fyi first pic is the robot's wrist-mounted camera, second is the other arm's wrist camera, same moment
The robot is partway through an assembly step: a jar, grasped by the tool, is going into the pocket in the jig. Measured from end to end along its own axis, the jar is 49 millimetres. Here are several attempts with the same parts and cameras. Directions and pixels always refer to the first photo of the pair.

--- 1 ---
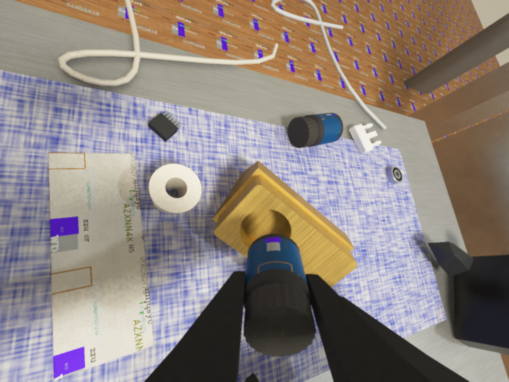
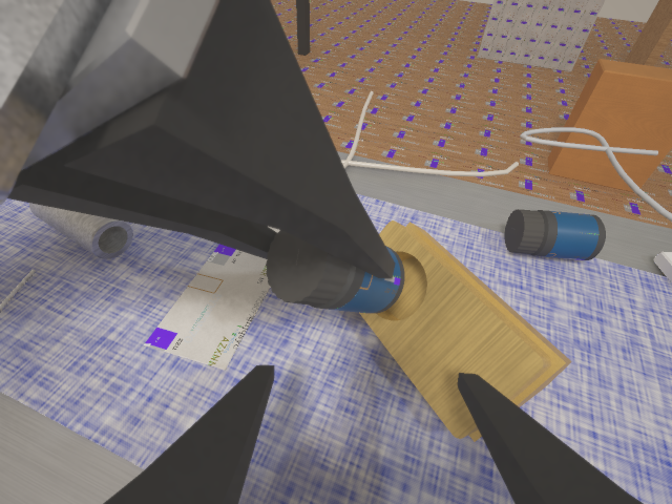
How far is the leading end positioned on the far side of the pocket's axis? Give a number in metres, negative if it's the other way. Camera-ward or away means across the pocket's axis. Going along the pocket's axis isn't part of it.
0.0005
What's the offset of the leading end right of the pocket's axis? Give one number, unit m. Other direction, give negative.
0.0040
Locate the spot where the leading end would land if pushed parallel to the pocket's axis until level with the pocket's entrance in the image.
(271, 232)
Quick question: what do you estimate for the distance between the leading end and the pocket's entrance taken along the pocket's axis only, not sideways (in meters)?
0.0230

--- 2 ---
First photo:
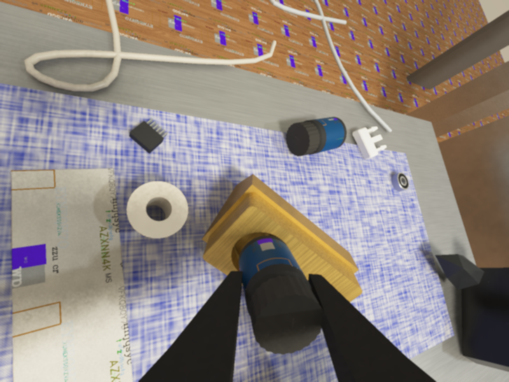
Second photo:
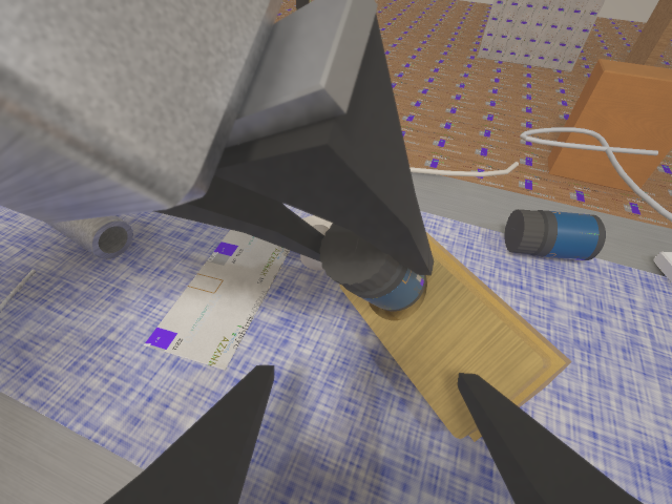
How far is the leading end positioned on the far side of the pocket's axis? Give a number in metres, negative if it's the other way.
-0.0017
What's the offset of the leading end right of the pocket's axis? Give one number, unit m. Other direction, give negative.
0.0023
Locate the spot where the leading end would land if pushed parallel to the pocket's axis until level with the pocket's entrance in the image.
(264, 254)
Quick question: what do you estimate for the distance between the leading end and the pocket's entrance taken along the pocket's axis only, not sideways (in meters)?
0.0029

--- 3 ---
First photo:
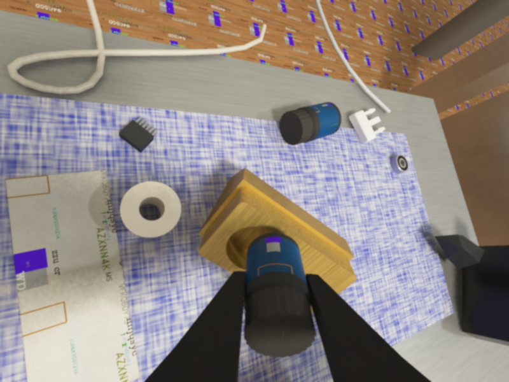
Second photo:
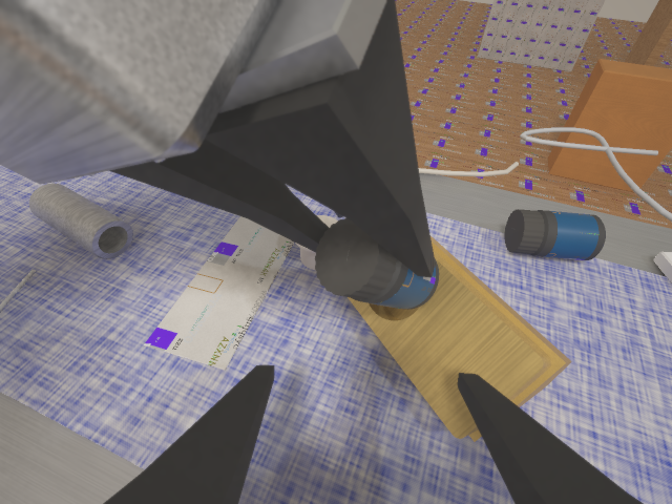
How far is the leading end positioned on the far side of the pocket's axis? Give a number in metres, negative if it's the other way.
-0.0037
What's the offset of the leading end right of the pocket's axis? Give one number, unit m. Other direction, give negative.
0.0110
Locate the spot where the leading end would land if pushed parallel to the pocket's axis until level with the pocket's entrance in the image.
(272, 244)
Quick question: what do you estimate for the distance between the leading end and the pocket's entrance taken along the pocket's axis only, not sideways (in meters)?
0.0062

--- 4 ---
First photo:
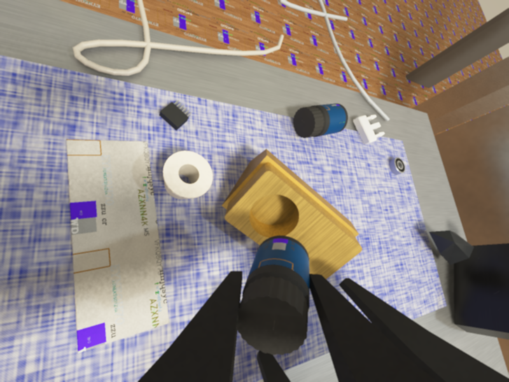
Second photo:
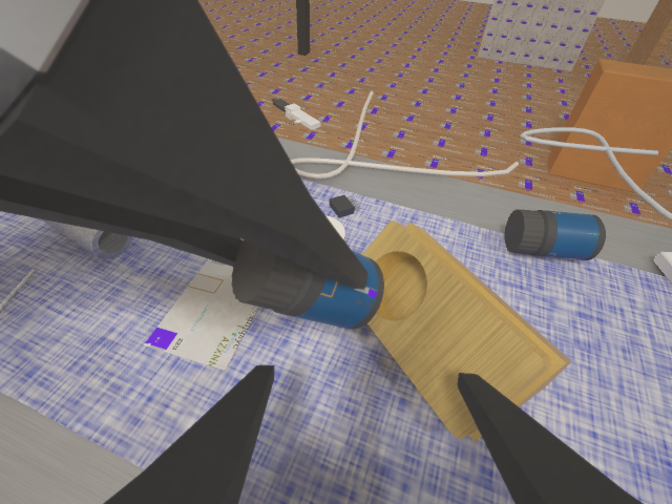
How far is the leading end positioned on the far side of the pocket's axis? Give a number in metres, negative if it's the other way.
0.0079
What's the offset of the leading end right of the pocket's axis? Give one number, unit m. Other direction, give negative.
0.0022
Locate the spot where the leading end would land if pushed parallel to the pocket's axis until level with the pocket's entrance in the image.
(278, 226)
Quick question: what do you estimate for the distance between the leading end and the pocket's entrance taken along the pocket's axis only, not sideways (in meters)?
0.0331

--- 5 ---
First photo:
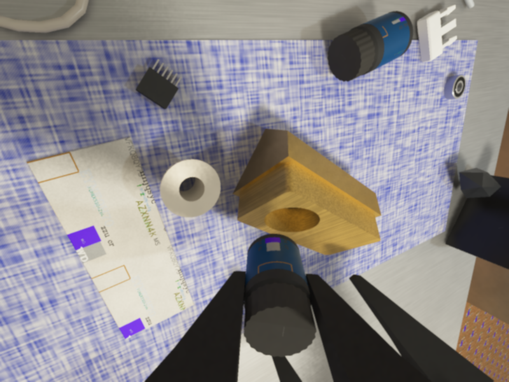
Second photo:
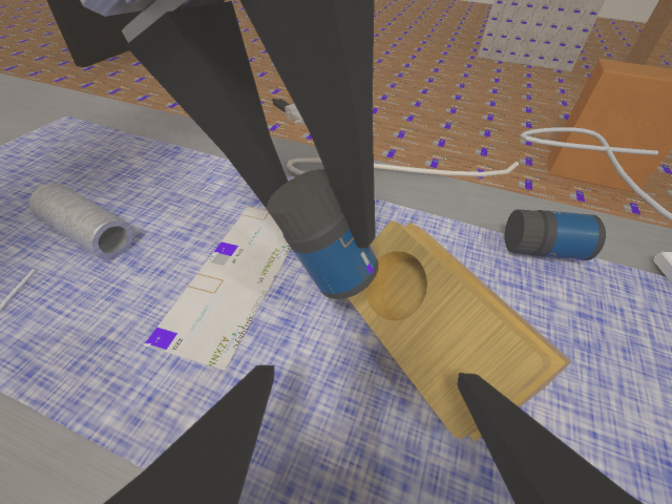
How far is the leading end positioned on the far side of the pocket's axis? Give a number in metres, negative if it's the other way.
-0.0015
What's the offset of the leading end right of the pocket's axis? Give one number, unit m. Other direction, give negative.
-0.0112
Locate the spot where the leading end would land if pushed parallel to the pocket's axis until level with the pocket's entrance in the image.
(273, 219)
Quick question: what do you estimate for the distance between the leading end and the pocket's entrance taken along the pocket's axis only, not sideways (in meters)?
0.0214

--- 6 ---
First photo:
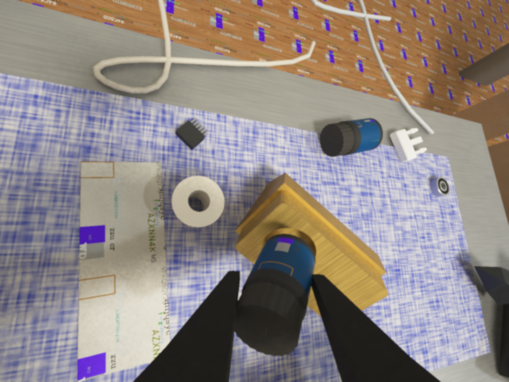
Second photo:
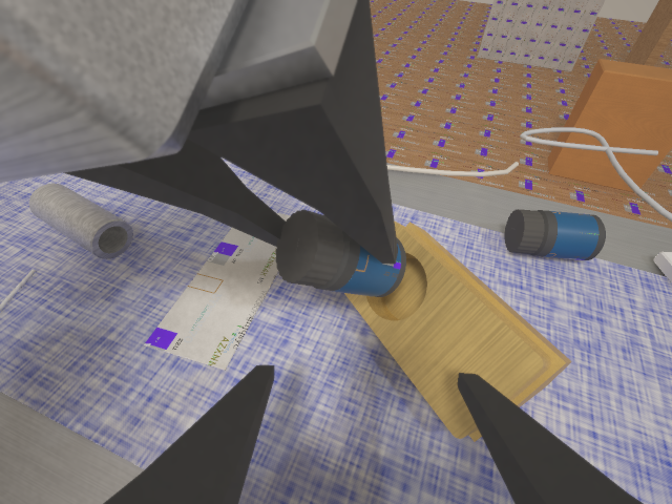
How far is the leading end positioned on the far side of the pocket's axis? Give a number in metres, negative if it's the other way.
-0.0075
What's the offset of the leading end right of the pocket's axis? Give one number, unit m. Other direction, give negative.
0.0006
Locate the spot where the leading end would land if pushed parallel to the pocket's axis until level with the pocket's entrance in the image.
(289, 241)
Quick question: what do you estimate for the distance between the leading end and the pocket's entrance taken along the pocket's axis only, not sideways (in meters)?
0.0123
